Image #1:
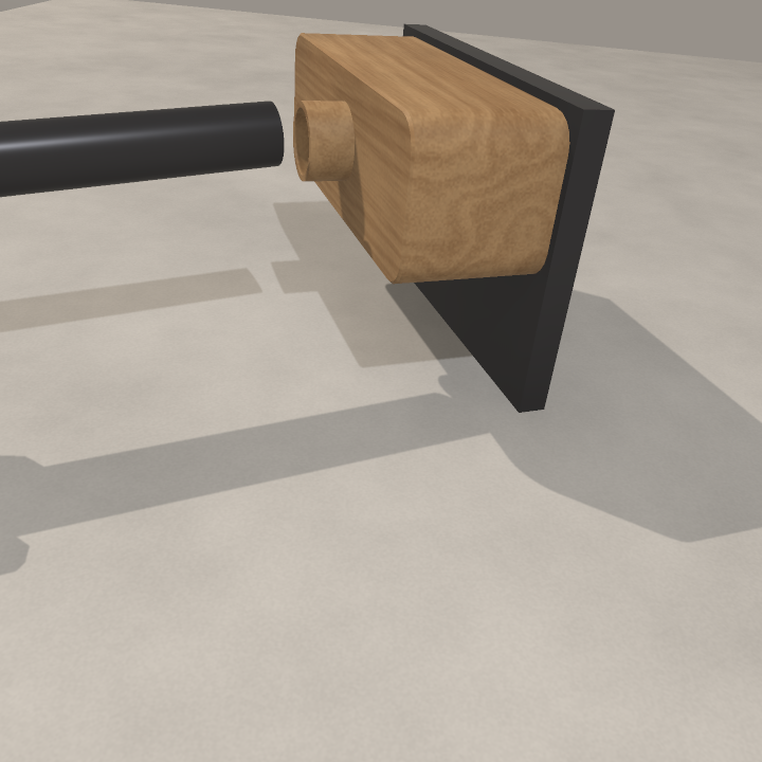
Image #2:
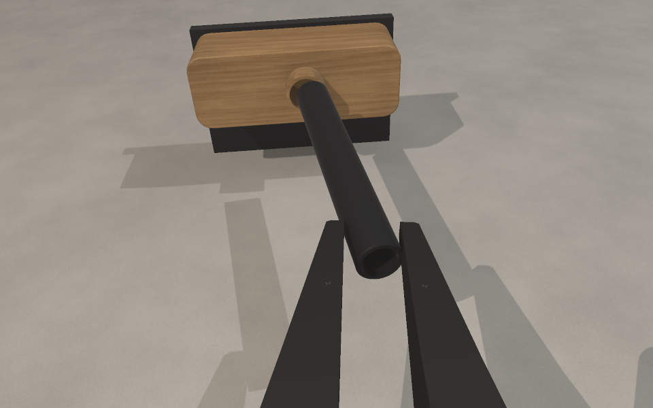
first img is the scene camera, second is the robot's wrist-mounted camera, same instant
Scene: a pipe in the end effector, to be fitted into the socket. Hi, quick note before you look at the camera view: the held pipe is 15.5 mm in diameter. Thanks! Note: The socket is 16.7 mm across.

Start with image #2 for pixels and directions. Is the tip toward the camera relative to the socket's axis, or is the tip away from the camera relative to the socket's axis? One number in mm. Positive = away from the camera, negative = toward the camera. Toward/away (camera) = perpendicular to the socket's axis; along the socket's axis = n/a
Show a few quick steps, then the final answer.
Image #2: tip at [312, 96], socket at [306, 95]
Image #1: tip at [273, 133], socket at [301, 141]
Let g be the gap along the axis, d the offset away from image #2's camera, and s the offset to the right in image #2
s ≈ 2.9 mm
In image #2 it looks 0.7 mm out along the axis: 0.41 g + 0.91 d - 0.01 s = 0.7
In image #1 it looks 6.8 mm out along the axis: 0.97 g + 0.06 d - 0.22 s = 6.8
Solving: g = 7.8 mm, d = -2.7 mm
Answer: -2.7
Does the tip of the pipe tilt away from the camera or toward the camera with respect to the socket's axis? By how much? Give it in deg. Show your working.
Tip at [312, 96]
50 mm back along its center line: [335, 152]
If it were straight, that would be at [317, 149]
The difference has a component of 5.0 px away from the camera
At about 2.15 px/mm, that's 5.0 / 2.15 = 2.3 mm
Its back end leans asin(2.3 / 50) = 3° that way, so its tip points toward the camera
Answer: Toward, 3°
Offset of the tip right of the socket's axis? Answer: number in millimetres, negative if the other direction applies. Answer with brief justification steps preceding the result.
Tip at [312, 96], socket at [306, 95]
Gap along the axis ≈ 7.8 mm
Pushed straight in, it lands at [311, 89]
Its miss has a component of 5.9 px right
Scale that way ≈ 2.03 px/mm
Offset = 5.9 / 2.03 = 2.9 mm
Answer: 2.9
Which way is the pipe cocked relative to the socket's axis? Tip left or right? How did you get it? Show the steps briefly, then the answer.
Tip at [312, 96]
50 mm back along its center line: [335, 152]
If it were straight, that would be at [317, 149]
The difference has a component of 17.2 px right
At about 2.49 px/mm, that's 17.2 / 2.49 = 6.9 mm
Its back end leans asin(6.9 / 50) = 8° that way, so its tip points left
Answer: Left
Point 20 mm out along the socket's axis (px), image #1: [222, 142]
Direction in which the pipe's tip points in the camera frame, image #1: [0.90, -0.22, 0.39]
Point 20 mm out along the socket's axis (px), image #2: [307, 113]
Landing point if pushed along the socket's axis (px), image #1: [304, 133]
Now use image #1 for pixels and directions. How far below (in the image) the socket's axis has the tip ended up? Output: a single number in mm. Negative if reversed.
-1.9
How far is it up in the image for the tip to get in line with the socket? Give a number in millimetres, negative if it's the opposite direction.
-1.9
